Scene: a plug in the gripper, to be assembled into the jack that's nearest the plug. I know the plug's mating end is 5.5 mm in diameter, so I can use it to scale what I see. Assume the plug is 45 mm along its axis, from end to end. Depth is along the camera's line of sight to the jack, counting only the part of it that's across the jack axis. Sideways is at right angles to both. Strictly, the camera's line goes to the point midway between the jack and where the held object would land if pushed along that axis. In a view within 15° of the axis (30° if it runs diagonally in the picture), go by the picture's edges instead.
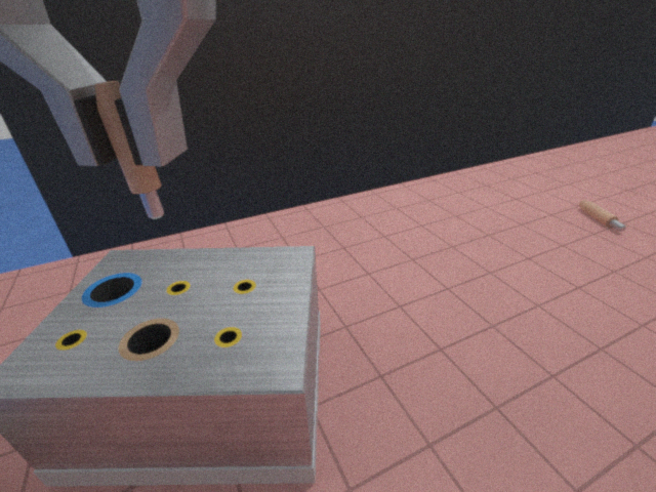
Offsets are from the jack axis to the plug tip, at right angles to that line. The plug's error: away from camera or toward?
Away from the camera.
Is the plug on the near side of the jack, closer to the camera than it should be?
No
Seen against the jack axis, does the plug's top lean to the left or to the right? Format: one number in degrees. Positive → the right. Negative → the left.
-2
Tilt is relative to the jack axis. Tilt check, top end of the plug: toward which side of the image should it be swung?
Right
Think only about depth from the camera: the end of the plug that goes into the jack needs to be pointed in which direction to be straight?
Away from the camera
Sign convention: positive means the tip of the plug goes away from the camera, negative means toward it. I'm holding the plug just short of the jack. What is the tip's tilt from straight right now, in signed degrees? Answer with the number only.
-2
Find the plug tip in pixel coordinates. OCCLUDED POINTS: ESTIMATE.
(157,216)
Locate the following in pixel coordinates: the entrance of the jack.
(178,287)
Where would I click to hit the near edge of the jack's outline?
(179,291)
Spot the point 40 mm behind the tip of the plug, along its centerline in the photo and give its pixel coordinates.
(112,99)
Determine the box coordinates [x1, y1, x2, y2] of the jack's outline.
[170, 283, 186, 292]
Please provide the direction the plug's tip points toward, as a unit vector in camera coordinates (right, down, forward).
[0.08, 0.85, 0.52]
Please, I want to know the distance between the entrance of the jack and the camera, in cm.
15.4 cm
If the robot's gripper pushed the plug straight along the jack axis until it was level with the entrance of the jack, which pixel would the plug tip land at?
(178,281)
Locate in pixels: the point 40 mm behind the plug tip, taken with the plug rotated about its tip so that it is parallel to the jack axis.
(118,99)
